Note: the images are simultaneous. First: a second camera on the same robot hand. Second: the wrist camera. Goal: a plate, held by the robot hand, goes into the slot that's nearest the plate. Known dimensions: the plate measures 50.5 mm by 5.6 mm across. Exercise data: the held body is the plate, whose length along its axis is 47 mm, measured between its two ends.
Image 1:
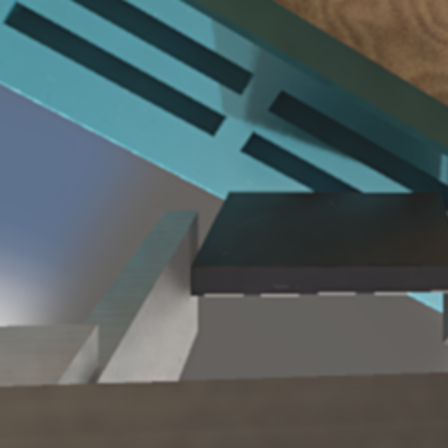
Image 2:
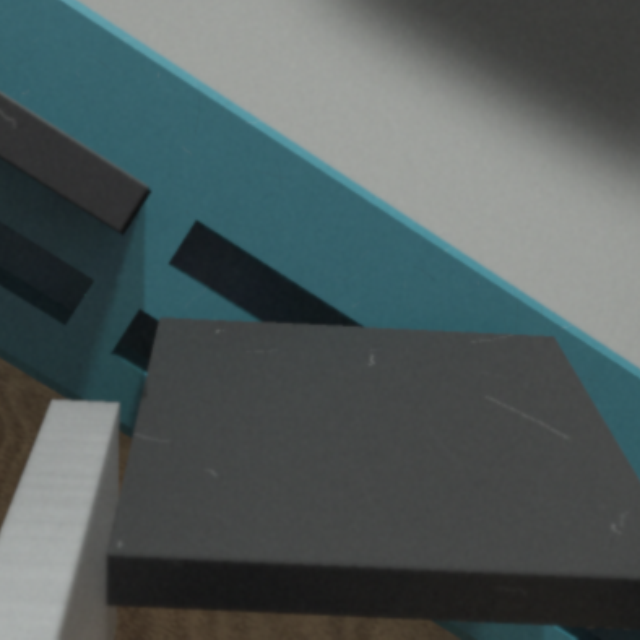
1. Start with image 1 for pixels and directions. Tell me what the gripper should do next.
Swing the plate's back end 3 deg left and 20 deg farther from the camera, pivoting on its leading end. Roll it 31 deg clockwise, as seen from its back end. Shift the plate 0.06 cm closer to the camera. Then push it straight in.
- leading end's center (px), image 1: (335,202)
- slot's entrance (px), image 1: (339,191)
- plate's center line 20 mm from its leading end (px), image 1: (334,230)
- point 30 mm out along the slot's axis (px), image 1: (321,275)
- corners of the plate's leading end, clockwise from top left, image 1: (228,191), (439,192), (438,213), (228,213)
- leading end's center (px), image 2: (355,345)
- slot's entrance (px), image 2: (347,346)
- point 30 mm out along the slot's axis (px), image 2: (406,382)
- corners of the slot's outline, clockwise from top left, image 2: (196,219), (519,425), (492,469), (167,263)
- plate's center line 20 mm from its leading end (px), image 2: (370,427)
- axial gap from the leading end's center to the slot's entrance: 0.38 cm
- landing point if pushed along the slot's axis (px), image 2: (349,342)
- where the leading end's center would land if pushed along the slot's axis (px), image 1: (337,193)
